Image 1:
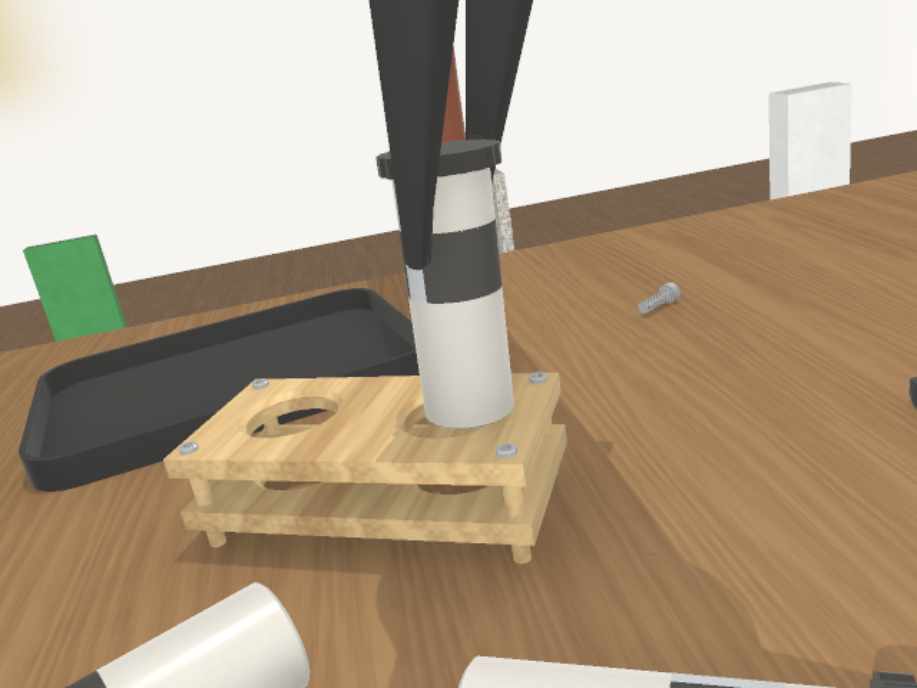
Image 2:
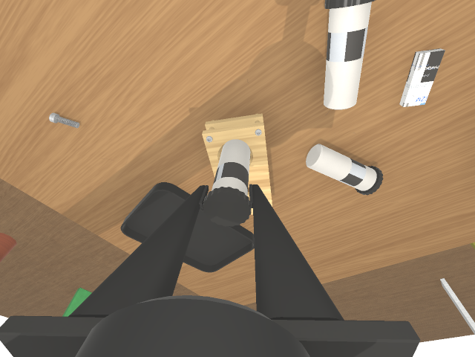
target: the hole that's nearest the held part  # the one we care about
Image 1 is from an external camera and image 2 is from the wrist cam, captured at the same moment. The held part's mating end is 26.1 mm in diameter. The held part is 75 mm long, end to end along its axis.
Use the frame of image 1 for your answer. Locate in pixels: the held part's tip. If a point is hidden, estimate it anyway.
(469,411)
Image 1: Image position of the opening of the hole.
(451,410)
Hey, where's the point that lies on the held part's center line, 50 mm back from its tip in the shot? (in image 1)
(449,244)
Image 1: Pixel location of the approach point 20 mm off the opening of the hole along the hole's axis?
(440,348)
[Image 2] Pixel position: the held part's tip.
(236,151)
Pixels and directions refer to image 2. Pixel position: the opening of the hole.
(235,156)
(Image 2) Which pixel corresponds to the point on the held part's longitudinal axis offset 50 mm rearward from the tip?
(230,185)
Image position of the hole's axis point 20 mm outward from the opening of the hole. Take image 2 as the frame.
(234,169)
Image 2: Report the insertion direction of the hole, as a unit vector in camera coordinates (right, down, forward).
[0.03, -0.63, 0.78]
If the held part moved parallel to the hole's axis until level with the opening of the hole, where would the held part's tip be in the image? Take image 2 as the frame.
(236,150)
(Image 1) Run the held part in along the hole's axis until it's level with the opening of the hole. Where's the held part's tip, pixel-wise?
(470,413)
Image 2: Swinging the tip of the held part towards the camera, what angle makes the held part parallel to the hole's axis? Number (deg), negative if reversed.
1
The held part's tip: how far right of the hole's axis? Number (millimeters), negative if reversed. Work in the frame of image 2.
1
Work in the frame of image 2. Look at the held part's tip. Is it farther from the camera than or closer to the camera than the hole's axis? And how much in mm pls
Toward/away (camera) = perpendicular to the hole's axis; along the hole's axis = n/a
Closer, 7 mm
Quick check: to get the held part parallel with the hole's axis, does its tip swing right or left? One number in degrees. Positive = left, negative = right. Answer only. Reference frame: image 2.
3
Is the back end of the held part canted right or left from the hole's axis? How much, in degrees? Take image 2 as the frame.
Left, 3°
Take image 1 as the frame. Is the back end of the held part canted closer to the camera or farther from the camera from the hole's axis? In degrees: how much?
Farther, 2°
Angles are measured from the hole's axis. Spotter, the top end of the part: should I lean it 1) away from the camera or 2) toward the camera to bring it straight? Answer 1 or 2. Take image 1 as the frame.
2
